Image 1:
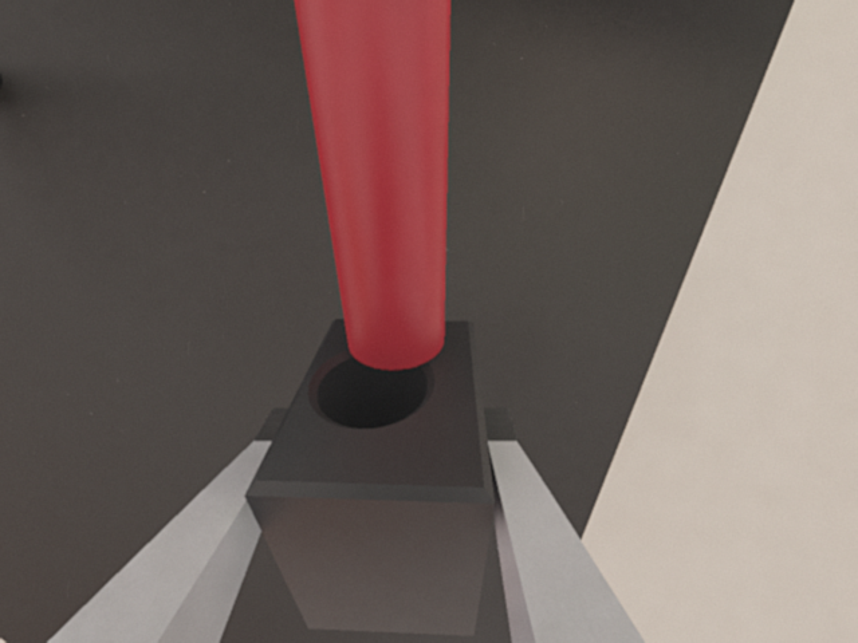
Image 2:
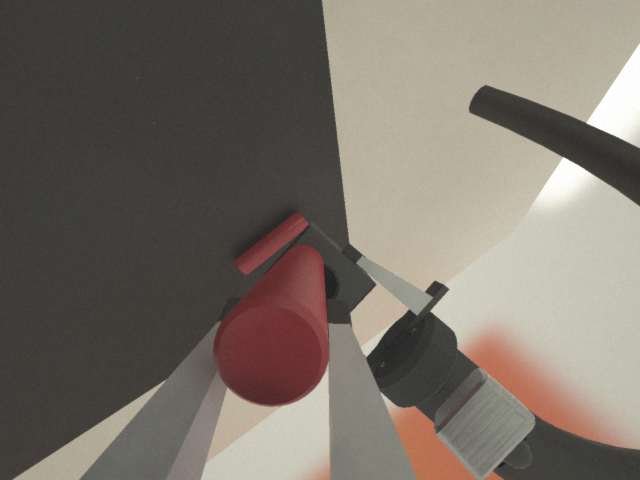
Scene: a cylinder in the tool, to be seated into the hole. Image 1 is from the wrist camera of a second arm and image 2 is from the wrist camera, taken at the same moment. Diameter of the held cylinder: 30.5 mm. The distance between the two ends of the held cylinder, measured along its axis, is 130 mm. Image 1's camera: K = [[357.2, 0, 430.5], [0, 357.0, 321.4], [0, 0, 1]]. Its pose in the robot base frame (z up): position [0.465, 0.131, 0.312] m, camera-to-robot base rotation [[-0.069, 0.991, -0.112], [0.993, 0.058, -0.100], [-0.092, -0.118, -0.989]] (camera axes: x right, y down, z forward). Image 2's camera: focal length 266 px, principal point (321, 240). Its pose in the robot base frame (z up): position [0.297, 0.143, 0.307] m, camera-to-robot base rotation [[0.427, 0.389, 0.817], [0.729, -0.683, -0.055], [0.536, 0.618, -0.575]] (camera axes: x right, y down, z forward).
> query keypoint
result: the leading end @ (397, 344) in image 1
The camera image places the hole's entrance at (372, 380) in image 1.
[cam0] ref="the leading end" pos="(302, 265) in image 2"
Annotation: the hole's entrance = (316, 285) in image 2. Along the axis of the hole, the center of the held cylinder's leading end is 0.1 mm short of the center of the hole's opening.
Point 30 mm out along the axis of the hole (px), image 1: (361, 285)
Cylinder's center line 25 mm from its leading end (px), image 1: (392, 273)
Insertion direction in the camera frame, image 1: [0.00, 0.85, 0.53]
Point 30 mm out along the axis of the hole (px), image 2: (315, 297)
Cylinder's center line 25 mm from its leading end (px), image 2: (300, 271)
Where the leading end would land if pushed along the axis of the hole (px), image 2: (302, 265)
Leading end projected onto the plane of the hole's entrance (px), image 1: (397, 344)
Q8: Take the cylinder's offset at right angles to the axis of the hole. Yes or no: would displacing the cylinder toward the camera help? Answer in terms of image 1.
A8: Yes
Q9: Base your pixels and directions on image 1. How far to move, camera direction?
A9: 16 mm toward the camera.
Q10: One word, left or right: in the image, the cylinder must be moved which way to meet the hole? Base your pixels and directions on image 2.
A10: right
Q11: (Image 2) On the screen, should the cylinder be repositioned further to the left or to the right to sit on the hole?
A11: It should be repositioned further to the right.
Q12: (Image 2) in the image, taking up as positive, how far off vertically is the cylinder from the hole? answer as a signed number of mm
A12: +16 mm
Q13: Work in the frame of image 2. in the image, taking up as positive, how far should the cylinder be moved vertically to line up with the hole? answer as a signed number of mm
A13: -16 mm
